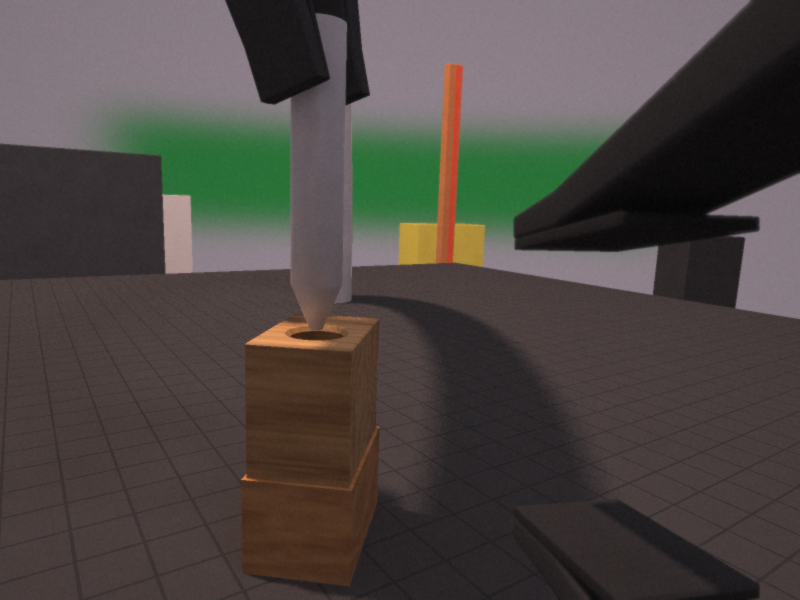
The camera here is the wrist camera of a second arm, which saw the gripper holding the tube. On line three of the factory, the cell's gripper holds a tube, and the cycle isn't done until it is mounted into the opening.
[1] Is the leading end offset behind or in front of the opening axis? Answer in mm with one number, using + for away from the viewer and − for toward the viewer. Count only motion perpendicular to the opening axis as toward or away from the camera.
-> -0.2
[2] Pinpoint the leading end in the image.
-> (316, 329)
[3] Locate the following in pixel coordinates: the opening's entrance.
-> (317, 332)
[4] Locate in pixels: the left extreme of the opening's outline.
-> (289, 332)
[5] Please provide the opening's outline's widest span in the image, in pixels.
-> 55
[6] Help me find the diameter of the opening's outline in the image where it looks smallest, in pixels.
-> 13
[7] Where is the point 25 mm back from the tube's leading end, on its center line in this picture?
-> (316, 255)
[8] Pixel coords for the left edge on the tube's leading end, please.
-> (309, 329)
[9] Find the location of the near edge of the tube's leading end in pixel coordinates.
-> (316, 330)
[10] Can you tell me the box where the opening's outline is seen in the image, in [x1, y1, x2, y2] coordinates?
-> [289, 326, 344, 339]
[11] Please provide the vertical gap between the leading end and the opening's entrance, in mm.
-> 1.3
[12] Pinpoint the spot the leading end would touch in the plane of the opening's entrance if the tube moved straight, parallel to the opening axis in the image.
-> (316, 332)
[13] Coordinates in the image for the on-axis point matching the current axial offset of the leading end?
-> (317, 328)
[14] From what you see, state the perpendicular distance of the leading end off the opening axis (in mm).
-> 0.4
